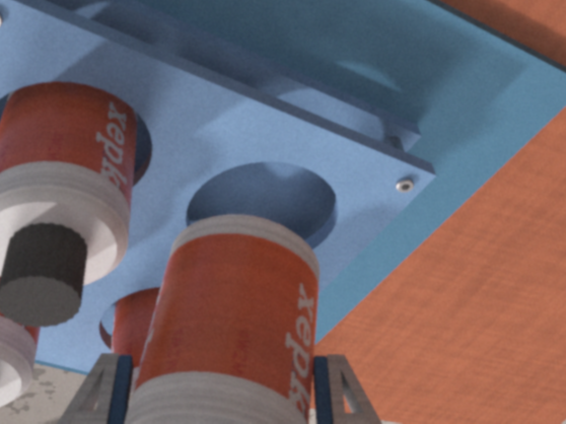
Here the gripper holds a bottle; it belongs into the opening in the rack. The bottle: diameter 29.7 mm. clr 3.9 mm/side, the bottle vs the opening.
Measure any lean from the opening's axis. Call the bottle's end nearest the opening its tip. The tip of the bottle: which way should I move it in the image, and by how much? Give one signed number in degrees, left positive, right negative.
12°
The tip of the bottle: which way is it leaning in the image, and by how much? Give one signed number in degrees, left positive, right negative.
-12°
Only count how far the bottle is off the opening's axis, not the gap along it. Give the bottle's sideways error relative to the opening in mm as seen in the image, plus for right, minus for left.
-4 mm
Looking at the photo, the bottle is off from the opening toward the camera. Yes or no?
Yes
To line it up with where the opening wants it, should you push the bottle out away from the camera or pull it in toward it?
Push out
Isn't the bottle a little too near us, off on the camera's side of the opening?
Yes
